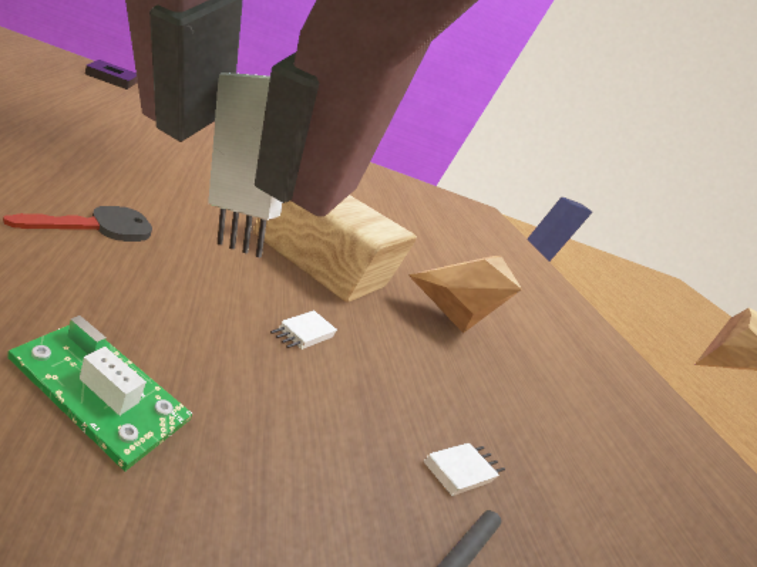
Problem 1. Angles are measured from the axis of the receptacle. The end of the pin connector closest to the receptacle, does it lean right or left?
It leans right.

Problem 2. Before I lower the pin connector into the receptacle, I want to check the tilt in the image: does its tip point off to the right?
Yes

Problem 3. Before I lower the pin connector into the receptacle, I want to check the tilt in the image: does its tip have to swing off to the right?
No

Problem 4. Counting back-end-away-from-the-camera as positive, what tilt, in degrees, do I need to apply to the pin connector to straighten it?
-8 degrees

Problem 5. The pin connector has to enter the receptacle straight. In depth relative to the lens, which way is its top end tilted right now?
Away from the lens

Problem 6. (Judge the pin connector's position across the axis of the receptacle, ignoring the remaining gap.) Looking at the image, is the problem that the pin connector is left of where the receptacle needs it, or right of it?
It's right of it.

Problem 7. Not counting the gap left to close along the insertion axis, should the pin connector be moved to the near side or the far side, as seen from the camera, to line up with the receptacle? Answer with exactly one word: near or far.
far

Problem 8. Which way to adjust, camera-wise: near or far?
Far.
